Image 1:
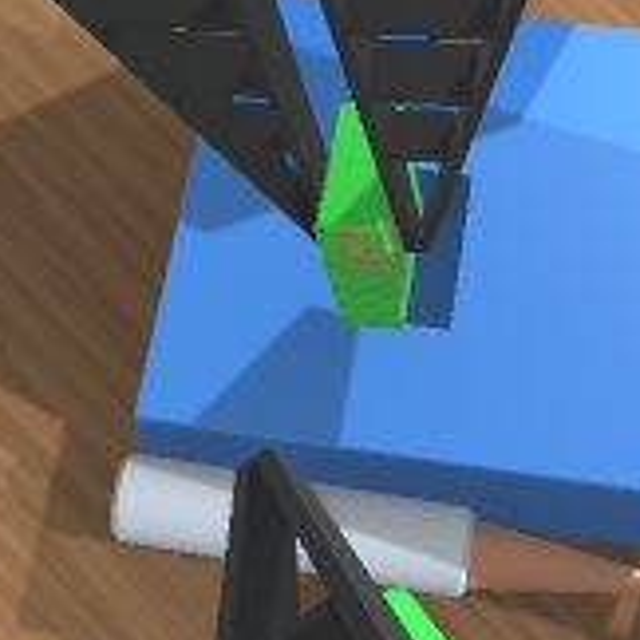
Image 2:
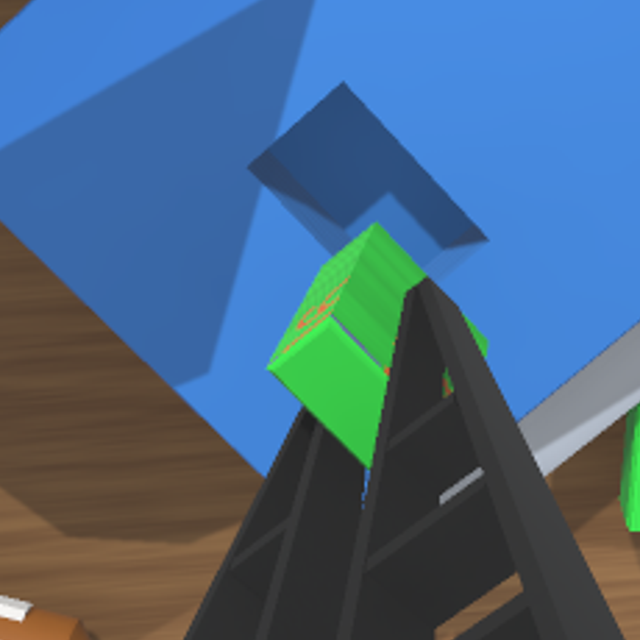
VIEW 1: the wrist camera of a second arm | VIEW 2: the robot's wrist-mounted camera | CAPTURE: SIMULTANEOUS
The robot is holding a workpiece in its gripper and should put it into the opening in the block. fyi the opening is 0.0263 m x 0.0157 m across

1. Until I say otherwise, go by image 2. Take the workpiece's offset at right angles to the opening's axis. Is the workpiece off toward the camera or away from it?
away
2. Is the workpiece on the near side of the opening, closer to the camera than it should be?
No
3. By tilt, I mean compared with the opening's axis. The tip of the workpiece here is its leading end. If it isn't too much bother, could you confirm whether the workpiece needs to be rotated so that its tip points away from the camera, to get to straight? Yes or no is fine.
Yes
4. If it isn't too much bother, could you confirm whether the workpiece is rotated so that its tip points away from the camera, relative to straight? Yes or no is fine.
No
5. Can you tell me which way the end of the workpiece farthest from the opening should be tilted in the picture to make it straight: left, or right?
Right
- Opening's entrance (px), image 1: (408,244)
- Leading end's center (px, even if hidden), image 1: (383,269)
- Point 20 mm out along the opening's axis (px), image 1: (413,171)
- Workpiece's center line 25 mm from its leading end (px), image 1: (359,170)
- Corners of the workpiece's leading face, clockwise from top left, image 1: (366,213), (418,216), (400,327), (347,323)
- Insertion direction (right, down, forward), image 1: [0.02, 0.44, 0.90]
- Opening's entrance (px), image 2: (369,204)
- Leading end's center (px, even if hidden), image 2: (406,301)
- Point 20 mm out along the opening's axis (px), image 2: (356,252)
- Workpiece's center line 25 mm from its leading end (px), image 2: (367,409)
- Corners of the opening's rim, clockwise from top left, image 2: (246,167), (342,80), (490,240), (394,321)
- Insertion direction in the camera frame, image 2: [-0.03, -0.23, 0.97]
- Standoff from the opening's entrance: 10 mm
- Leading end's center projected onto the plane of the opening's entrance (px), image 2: (409,275)
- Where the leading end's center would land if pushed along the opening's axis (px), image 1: (382,301)
